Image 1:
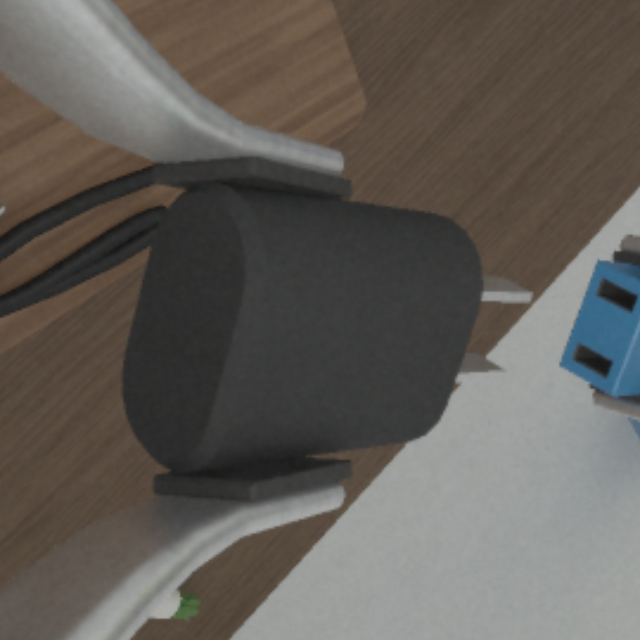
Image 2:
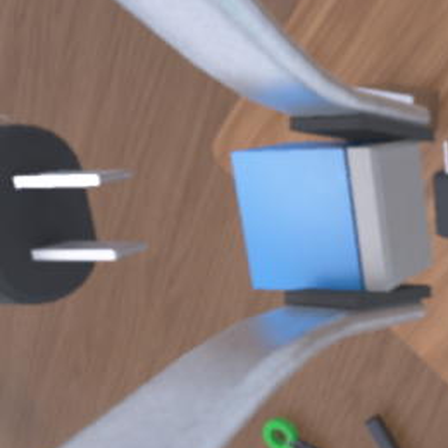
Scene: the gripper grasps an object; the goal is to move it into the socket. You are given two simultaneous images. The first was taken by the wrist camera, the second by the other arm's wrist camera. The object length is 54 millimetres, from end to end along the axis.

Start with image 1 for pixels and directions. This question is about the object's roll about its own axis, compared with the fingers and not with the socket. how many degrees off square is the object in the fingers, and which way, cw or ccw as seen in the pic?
24° cw

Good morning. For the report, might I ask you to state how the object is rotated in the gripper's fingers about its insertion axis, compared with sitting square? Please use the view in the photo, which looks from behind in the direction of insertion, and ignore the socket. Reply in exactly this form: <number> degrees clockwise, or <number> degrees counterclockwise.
24 degrees clockwise

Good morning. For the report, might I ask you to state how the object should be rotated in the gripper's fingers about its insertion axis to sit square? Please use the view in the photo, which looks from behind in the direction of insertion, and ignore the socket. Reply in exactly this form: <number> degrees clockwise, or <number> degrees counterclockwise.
24 degrees counterclockwise
